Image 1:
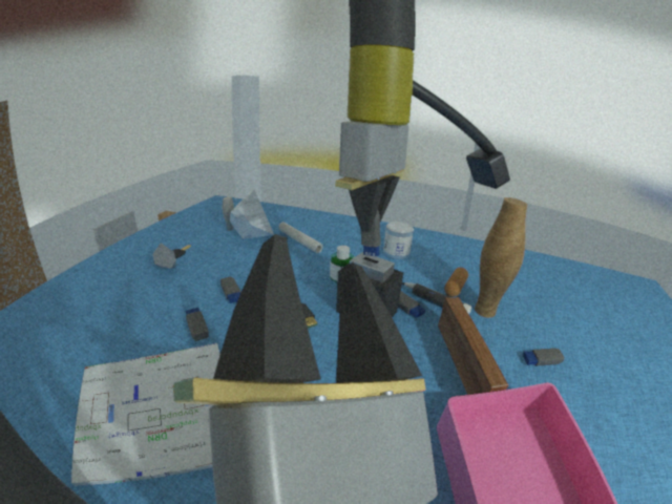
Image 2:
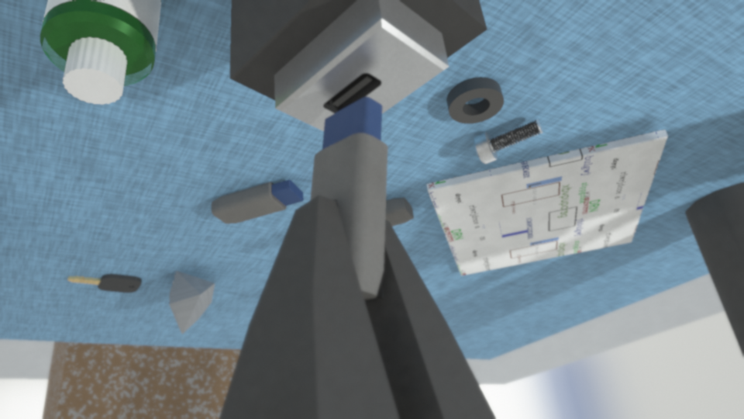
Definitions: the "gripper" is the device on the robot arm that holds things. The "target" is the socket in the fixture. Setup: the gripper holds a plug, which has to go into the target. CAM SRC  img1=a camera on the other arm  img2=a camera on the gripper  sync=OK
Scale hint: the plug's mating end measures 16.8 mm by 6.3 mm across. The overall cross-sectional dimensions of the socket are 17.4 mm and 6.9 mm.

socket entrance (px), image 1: [370, 260]
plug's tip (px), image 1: [371, 255]
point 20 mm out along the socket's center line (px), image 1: [372, 243]
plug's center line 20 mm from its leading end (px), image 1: [370, 236]
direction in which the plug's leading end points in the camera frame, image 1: [0.07, 0.94, 0.33]
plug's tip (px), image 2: [352, 112]
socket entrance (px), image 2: [351, 94]
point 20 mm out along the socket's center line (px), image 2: [358, 157]
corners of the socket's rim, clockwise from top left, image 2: [320, 106], [365, 70], [384, 82], [339, 116]
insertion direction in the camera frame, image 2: [-0.11, -0.87, 0.47]
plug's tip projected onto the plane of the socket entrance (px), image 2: [351, 94]
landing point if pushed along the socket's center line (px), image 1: [370, 260]
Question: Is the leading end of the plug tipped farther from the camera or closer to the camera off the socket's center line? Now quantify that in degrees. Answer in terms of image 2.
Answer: closer, 5°
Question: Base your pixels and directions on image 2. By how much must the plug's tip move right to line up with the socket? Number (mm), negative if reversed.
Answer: 0
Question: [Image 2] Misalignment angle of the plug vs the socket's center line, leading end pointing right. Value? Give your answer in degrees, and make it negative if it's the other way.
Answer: +8
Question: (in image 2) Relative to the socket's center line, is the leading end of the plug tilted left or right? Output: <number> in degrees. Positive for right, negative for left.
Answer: +8
